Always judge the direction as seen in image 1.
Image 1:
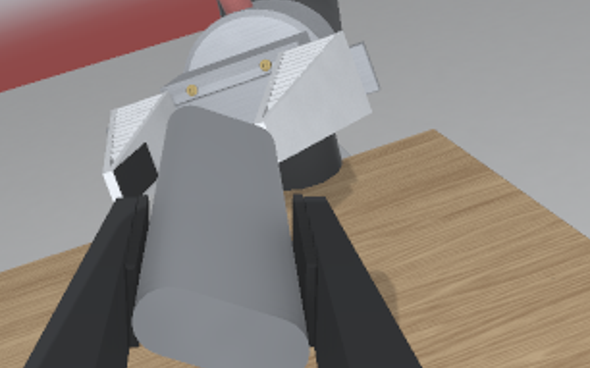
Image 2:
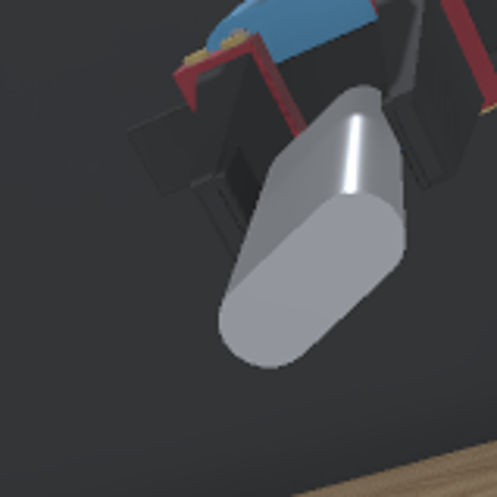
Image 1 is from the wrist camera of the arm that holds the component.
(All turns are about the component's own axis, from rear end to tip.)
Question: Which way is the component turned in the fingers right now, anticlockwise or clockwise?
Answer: Clockwise

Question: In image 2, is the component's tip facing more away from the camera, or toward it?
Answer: Toward

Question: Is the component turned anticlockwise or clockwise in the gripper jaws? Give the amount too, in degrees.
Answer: 19° clockwise
